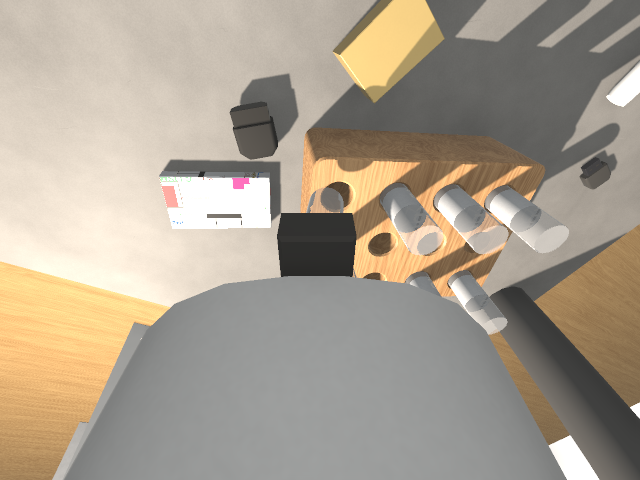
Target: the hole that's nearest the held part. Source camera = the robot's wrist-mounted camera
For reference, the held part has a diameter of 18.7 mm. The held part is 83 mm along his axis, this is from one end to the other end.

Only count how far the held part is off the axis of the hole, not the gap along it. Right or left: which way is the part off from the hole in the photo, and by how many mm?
Left, 7.5 mm
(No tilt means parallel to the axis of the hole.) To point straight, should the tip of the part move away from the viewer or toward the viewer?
toward
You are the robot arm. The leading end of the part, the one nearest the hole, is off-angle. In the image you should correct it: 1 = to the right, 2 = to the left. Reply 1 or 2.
2
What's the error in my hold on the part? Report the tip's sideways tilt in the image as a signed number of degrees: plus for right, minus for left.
9°
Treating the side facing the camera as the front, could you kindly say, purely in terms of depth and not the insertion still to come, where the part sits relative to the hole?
In front of it
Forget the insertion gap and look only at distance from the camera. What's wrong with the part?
Too close to the camera.
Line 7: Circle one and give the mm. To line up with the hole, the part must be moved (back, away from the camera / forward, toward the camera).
Back, away from the camera, 9.2 mm
